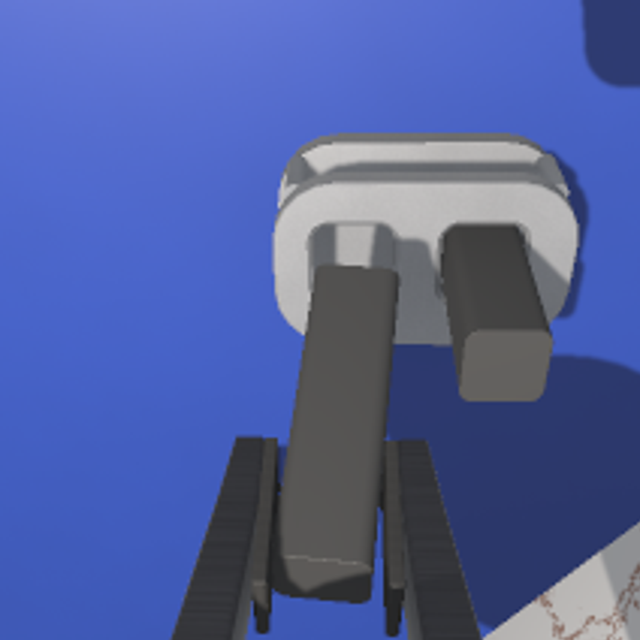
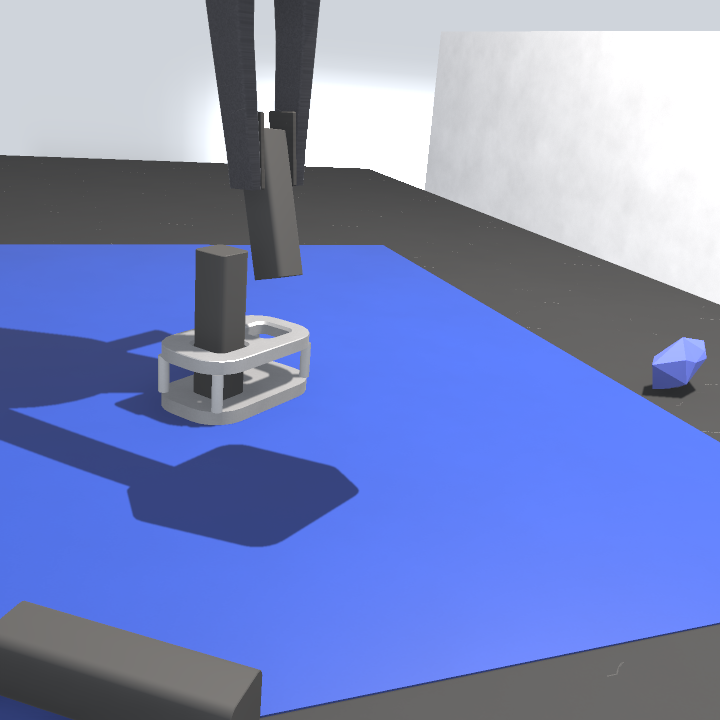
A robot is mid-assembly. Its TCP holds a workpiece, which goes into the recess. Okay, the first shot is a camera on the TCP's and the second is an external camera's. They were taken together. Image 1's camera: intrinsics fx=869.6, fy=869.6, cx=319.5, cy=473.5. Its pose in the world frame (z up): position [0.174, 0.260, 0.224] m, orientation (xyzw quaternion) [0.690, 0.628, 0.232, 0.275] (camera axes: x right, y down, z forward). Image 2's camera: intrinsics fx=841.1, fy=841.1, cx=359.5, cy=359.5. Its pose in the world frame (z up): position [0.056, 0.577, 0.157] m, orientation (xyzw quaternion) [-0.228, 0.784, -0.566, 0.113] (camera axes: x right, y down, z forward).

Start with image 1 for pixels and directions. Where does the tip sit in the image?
(356, 294)
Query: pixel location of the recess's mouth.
(353, 264)
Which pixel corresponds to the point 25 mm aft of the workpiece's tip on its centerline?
(345, 388)
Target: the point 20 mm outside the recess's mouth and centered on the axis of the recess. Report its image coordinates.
(353, 307)
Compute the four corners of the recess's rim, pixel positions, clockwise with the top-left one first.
(312, 227), (395, 227), (391, 300), (313, 299)
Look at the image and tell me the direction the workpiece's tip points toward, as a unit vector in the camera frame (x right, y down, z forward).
[0.11, -0.86, 0.50]
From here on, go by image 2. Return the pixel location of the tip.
(278, 277)
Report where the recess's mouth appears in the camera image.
(264, 329)
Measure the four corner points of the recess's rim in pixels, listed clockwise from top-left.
(235, 328), (262, 320), (292, 330), (266, 338)
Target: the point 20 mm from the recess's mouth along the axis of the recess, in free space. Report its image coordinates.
(266, 289)
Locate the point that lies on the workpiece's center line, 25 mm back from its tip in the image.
(272, 224)
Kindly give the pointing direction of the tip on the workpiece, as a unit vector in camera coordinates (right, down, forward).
[0.11, 0.99, 0.09]
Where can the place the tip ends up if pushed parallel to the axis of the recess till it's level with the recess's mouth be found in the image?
(276, 333)
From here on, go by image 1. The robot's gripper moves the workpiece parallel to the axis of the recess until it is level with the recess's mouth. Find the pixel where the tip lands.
(355, 234)
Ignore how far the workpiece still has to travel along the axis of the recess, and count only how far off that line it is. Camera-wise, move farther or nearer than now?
Farther
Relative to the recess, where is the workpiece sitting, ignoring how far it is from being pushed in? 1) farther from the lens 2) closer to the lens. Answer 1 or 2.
2
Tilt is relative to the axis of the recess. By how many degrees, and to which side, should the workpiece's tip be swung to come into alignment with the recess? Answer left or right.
5.6 degrees, left
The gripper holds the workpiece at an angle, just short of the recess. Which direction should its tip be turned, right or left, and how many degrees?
Left, 5.6 degrees
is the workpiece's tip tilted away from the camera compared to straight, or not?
no
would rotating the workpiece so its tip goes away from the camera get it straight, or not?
yes
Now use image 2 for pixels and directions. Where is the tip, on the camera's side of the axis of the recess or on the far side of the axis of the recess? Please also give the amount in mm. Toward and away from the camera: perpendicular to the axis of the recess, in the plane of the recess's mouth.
5.5 mm to the camera's side
